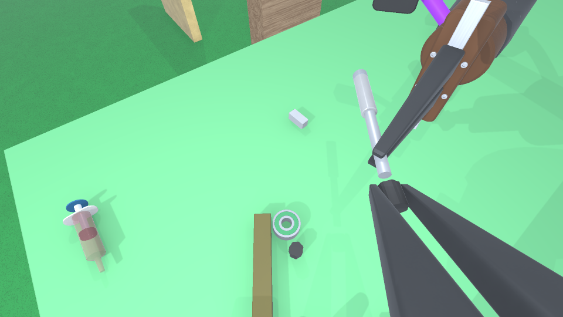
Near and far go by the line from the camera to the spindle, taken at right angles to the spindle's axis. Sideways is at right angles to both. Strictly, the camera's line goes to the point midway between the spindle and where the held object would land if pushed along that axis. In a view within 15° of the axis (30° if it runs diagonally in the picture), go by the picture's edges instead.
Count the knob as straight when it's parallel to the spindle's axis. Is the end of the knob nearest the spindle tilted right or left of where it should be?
left
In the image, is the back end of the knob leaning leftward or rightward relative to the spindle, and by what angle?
Rightward, 5.1°
